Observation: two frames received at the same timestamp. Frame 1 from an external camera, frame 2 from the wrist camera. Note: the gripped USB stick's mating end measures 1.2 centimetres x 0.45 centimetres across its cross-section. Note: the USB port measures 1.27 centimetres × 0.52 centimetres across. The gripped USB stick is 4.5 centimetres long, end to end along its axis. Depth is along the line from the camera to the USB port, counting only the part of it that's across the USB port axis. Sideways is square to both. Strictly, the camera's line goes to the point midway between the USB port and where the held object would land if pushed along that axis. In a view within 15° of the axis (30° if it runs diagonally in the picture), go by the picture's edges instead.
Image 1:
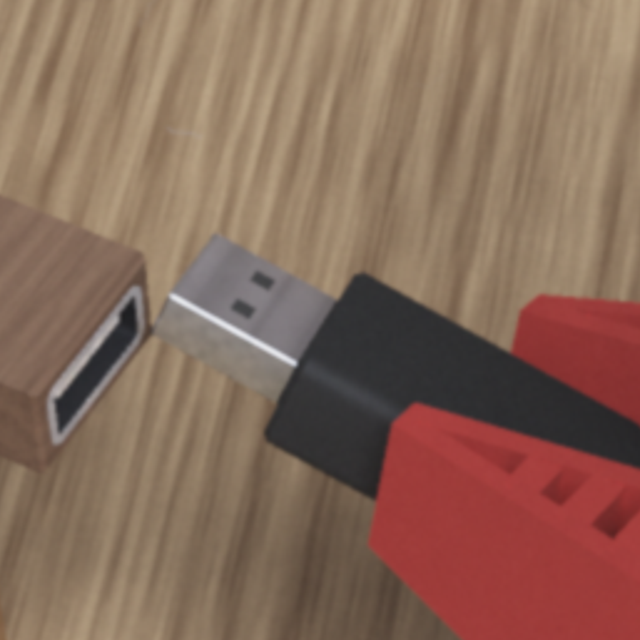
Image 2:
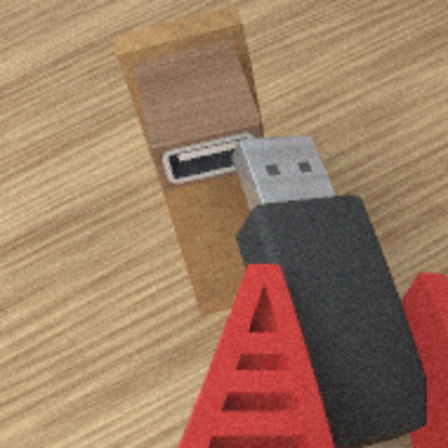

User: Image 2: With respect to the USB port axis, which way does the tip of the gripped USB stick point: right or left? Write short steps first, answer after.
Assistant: Tip at (271, 144)
30 mm back along its center line: (338, 333)
If it were straight, that would be at (320, 306)
The difference has a component of 15.6 px right
At about 7.76 px/mm, that's 15.6 / 7.76 = 2.0 mm
Its back end leans asin(2.0 / 30) = 4° that way, so its tip points left
So: left

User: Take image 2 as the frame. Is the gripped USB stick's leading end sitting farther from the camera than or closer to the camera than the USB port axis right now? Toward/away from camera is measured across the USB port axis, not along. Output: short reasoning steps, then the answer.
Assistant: Image 2: tip at (271, 144), USB port at (210, 158)
Image 1: tip at (182, 282), USB port at (96, 364)
Let g be the gap along the axis, d the offset away from image 2's camera, and s the offset to the right in image 2
s ≈ 9.4 mm
In image 2 it looks 0.0 mm out along the axis: 0.67 g + 0.74 d - 0.05 s = 0.0
In image 1 it looks 3.9 mm out along the axis: 0.92 g + 0.33 d + 0.2 s = 3.9
Solving: g = 2.9 mm, d = -2.0 mm
So: closer

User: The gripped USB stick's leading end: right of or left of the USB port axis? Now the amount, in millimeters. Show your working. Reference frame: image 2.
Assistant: Tip at (271, 144), USB port at (210, 158)
Gap along the axis ≈ 2.8 mm
Pushed straight in, it lands at (267, 133)
Its miss has a component of 61.3 px right
Scale that way ≈ 6.49 px/mm
Offset = 61.3 / 6.49 = 9.4 mm
So: right, 9.4 mm

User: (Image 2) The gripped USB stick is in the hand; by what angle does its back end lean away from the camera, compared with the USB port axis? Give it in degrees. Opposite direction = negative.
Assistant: +18

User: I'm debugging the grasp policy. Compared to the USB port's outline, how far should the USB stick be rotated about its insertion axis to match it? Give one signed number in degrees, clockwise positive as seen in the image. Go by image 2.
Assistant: -22°

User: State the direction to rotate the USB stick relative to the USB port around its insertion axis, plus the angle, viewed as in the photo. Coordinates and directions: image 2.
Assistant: counterclockwise, 22°

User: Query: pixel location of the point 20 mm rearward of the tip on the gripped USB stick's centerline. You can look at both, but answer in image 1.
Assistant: (394, 398)

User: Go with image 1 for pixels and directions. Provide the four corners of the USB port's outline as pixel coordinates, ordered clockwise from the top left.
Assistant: (134, 292), (138, 334), (58, 437), (52, 396)

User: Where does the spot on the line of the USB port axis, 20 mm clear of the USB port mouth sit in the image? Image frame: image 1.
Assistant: (310, 453)

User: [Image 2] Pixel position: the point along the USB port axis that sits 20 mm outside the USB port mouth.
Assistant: (232, 255)

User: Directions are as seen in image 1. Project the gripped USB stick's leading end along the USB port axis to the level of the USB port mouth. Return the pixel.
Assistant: (153, 270)
